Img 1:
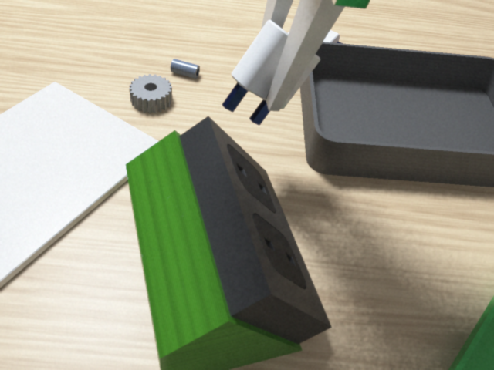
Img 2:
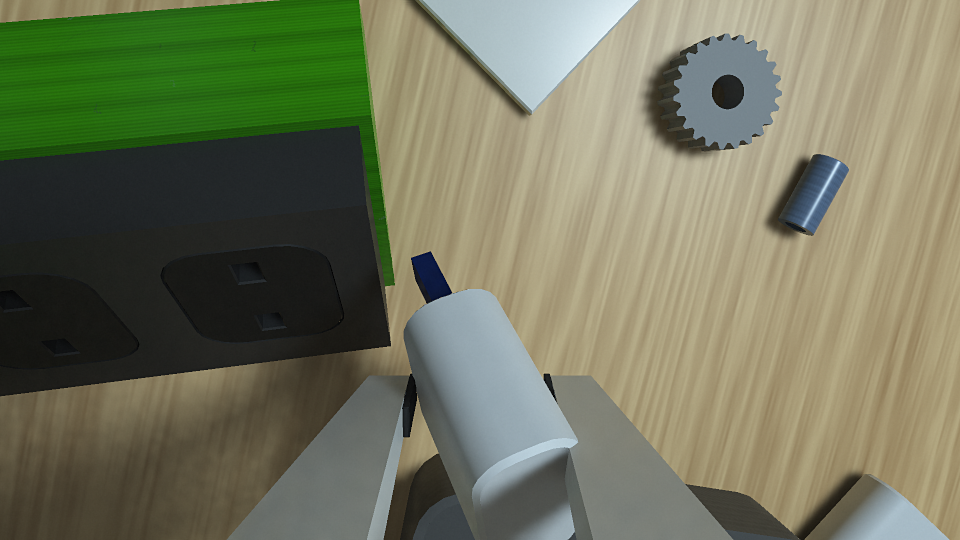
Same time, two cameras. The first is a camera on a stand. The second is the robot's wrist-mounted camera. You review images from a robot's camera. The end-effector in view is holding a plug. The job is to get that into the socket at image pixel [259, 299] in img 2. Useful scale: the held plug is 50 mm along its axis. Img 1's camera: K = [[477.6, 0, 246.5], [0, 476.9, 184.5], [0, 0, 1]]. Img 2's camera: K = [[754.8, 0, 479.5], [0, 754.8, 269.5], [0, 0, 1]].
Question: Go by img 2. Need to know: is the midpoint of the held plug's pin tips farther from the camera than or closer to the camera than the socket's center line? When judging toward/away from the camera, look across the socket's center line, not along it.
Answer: Closer
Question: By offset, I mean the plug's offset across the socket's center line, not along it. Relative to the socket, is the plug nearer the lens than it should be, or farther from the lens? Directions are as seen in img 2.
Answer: Nearer
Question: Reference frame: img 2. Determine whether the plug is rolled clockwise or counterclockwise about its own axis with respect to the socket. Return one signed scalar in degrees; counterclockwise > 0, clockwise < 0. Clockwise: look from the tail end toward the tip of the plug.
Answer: +2.5
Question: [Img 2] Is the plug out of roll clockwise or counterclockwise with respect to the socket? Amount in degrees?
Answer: Counterclockwise, 2.5 deg
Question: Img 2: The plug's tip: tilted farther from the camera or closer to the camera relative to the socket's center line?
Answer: Farther
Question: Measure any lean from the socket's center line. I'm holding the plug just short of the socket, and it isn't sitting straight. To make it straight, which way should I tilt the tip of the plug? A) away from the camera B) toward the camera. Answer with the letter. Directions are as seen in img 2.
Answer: B
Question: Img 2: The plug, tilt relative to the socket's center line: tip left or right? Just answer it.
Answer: Left
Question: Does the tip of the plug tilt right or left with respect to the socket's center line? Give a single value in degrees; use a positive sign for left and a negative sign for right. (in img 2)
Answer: +11.7
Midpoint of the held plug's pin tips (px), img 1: x=241, y=115
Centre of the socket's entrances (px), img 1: x=252, y=178
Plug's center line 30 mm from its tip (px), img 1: x=273, y=70
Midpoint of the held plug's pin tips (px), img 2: x=429, y=301
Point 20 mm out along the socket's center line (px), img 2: x=261, y=386
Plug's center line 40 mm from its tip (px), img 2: x=508, y=464
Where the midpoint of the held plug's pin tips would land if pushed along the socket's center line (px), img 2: x=423, y=260
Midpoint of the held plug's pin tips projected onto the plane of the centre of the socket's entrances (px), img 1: x=226, y=125
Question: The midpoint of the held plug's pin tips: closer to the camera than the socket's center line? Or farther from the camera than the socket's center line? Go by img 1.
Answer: Farther
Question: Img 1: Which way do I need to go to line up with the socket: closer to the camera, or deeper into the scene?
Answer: Closer to the camera.
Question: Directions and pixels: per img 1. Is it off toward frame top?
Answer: Yes
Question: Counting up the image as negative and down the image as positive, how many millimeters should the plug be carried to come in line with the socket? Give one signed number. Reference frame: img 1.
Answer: +31 mm
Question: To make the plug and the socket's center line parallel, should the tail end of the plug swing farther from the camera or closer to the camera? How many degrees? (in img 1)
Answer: Farther, 1.9 deg
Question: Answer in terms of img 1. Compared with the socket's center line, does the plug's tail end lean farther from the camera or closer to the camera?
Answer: Closer
